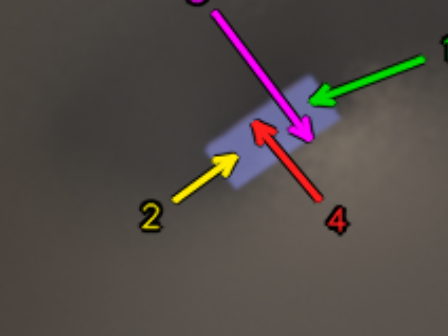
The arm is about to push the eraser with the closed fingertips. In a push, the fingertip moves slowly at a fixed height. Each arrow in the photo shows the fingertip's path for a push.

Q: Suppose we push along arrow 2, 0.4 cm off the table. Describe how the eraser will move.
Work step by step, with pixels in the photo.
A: The push goes from [175, 199] to [234, 157].
In the photo, it goes mostly right.
The center of mass is at [272, 130].
The push's line passes through the center of mass.
Pushing right, through the center of mass, slides it with almost no turn.
Answer: It slides along with almost no turn.
